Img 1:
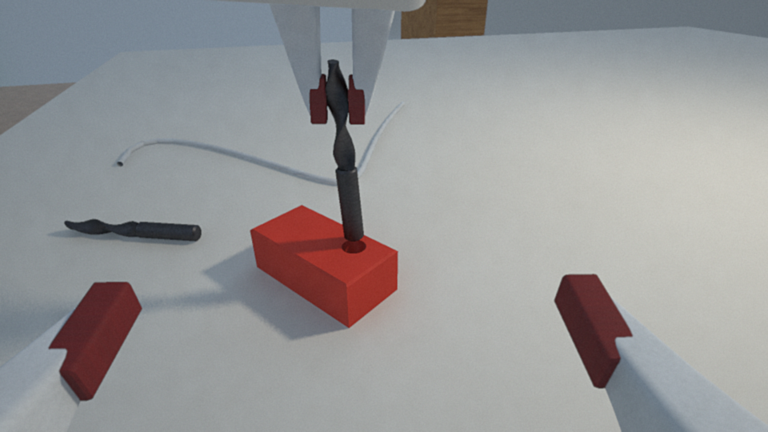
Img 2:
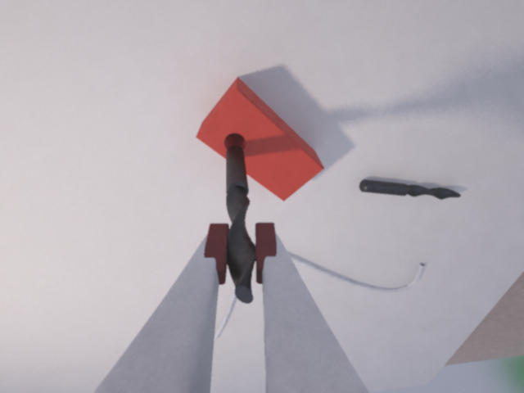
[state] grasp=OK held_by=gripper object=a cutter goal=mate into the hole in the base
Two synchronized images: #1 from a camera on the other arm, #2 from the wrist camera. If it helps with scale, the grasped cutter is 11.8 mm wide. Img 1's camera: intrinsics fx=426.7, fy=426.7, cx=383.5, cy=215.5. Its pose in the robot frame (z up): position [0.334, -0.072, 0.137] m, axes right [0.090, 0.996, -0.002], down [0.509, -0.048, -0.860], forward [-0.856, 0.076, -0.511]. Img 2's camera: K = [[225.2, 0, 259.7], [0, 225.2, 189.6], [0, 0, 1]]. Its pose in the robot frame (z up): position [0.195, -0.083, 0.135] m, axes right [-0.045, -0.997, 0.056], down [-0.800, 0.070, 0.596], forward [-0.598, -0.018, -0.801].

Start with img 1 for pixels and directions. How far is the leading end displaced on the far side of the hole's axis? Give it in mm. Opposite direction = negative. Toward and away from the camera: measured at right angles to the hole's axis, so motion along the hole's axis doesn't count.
5.3

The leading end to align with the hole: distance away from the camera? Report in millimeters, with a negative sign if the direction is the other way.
-5.3

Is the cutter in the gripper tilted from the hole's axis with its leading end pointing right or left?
Right

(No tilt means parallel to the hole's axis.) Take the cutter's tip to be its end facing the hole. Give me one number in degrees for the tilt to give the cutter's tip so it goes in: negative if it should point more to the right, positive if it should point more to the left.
+4°

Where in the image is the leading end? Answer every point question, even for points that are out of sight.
(354, 237)

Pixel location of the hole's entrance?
(353, 246)

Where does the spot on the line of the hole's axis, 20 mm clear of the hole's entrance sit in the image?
(352, 216)

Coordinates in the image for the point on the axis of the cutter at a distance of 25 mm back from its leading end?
(349, 199)

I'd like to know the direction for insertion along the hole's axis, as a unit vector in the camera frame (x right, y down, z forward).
[0.00, 0.86, 0.51]

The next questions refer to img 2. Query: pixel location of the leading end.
(235, 152)

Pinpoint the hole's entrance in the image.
(235, 143)

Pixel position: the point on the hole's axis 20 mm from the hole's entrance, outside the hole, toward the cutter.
(233, 157)

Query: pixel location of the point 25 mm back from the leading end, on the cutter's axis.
(236, 172)

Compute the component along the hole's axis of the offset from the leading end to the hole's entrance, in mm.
3.0

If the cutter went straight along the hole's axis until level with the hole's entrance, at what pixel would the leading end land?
(235, 150)

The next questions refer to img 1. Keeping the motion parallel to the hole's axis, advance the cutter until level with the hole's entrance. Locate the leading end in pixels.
(354, 241)

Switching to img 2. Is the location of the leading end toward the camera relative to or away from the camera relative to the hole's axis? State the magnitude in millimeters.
5.3 mm away

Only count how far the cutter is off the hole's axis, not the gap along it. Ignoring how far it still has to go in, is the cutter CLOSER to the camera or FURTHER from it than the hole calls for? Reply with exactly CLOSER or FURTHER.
FURTHER

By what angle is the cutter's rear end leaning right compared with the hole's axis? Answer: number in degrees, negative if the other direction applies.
4
